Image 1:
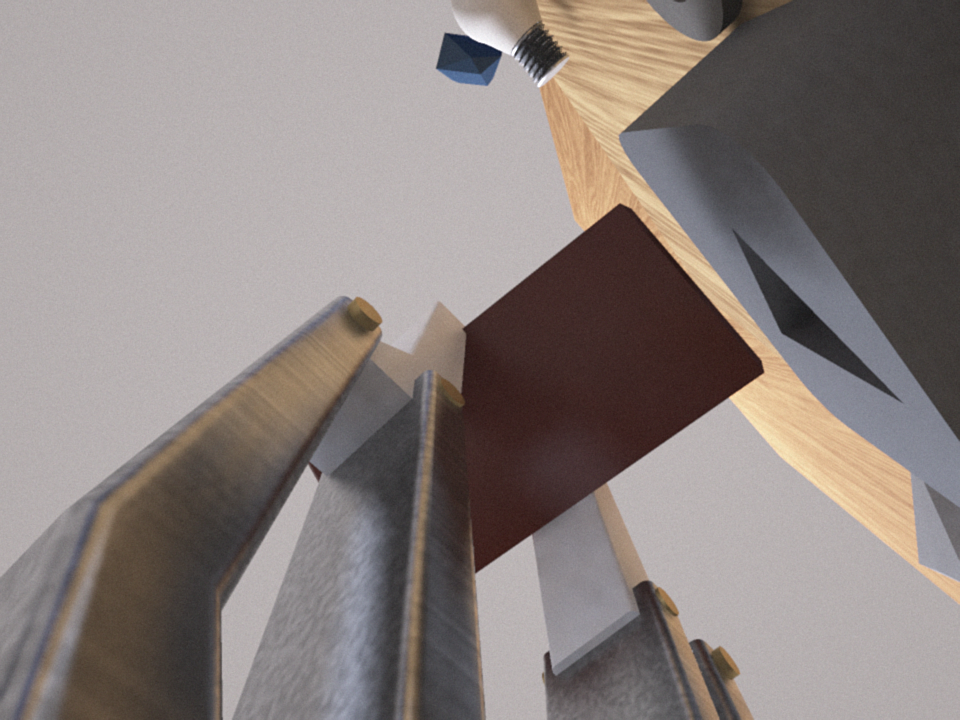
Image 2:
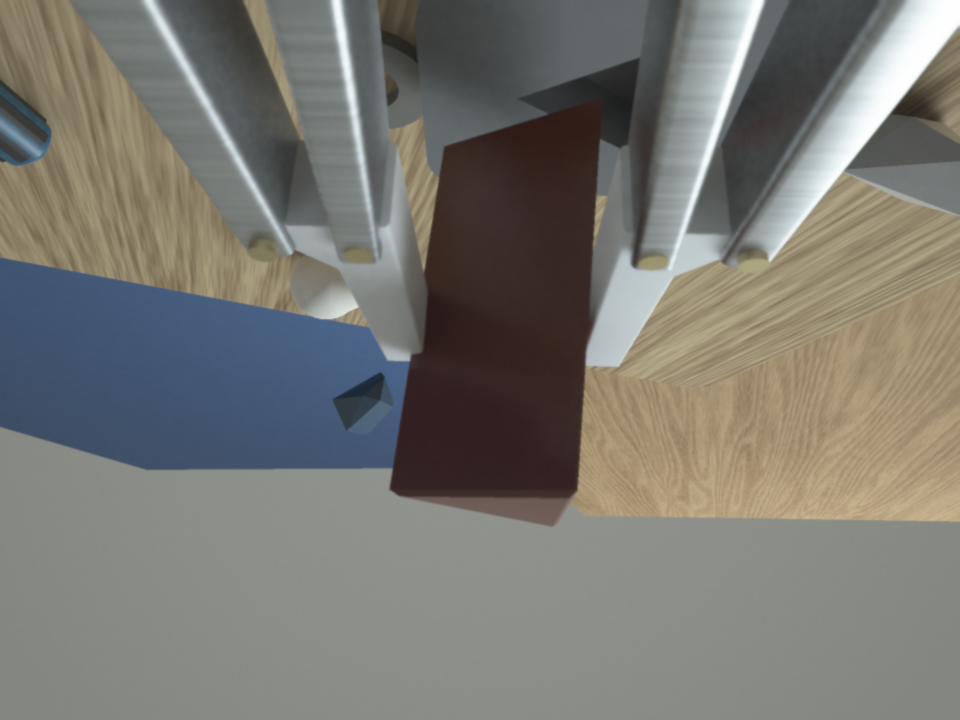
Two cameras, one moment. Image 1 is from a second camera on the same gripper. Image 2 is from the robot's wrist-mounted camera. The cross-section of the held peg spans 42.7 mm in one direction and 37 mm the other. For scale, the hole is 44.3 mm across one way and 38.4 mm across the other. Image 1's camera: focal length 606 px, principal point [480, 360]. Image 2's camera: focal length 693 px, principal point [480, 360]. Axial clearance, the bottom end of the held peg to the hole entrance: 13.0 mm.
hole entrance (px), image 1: [800, 320]
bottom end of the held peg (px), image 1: [692, 293]
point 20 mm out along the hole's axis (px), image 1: [721, 381]
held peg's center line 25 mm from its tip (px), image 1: [595, 365]
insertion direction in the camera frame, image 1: [0.74, -0.64, -0.20]
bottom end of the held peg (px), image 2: [541, 150]
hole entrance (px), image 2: [617, 104]
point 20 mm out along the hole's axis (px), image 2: [618, 170]
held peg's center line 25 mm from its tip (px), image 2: [533, 236]
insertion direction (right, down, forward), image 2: [0.06, -0.93, 0.35]
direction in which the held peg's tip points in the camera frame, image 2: [0.11, -0.93, 0.35]
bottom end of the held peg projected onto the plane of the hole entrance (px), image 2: [543, 108]
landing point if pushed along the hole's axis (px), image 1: [744, 251]

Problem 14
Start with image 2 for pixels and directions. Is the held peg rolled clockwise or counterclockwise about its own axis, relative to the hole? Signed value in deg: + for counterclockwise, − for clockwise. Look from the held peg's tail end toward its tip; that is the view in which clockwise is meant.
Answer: 2

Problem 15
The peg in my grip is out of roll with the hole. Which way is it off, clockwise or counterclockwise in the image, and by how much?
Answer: Counterclockwise, by 2°.

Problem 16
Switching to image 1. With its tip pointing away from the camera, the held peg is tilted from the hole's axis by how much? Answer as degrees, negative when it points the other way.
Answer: 1

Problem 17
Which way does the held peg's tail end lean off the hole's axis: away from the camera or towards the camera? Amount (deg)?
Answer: 1° towards

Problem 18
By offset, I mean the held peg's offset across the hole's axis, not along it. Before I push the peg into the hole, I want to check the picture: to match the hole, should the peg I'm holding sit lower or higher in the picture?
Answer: lower

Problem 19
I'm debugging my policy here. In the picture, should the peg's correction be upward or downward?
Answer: Downward
